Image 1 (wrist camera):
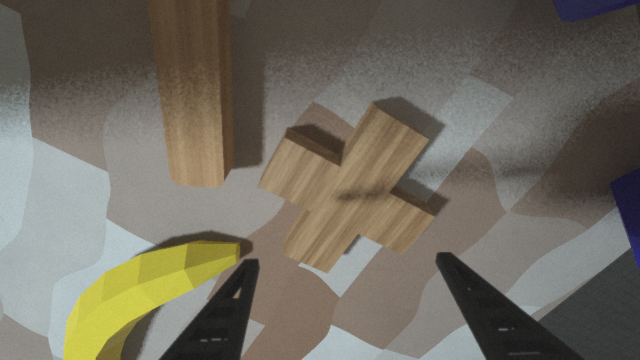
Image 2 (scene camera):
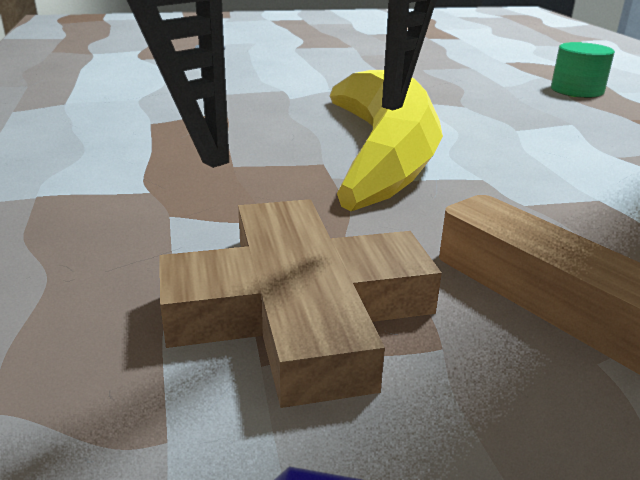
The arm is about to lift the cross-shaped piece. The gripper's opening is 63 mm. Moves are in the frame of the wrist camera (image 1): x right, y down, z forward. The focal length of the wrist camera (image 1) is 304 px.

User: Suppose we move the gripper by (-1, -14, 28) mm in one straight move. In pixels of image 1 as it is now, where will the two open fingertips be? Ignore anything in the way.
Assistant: (270, 215) and (410, 210)

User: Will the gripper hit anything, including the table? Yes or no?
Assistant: No

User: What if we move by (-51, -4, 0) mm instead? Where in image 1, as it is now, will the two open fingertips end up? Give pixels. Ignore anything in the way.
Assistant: (114, 252) and (292, 246)
